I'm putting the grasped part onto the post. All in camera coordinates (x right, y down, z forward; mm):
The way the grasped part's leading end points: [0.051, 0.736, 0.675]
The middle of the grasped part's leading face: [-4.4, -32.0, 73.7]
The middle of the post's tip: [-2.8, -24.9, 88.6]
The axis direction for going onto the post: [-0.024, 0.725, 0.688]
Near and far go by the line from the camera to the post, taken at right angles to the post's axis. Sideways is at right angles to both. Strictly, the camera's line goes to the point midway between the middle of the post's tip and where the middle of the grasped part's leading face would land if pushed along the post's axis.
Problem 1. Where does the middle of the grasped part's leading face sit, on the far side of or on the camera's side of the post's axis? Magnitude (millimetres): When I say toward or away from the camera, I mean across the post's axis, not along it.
5.8 mm to the camera's side

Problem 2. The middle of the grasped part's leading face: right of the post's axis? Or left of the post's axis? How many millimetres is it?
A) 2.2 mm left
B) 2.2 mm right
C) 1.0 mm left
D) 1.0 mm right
A

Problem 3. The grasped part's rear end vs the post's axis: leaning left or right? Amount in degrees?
4° left

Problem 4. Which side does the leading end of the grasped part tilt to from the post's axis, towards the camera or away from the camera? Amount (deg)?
1° towards
